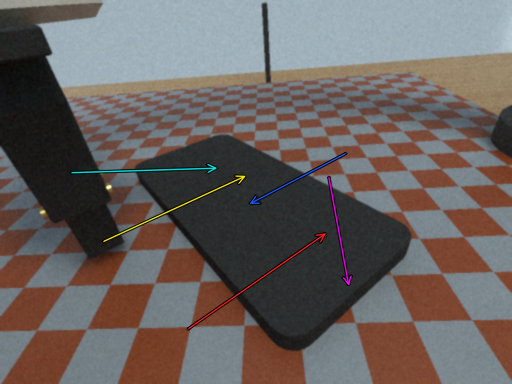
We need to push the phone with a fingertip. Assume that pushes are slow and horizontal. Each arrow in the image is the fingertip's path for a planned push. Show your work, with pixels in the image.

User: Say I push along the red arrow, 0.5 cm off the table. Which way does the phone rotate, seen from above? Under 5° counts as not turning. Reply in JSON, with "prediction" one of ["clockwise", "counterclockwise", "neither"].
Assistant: Center of mass: [243, 198]
Path: [188, 328] to [324, 234]
Looking along the push, its line passes 5.0 cm right of the center of mass.
Pushing on the right turns it counterclockwise.
Answer: {"prediction": "counterclockwise"}
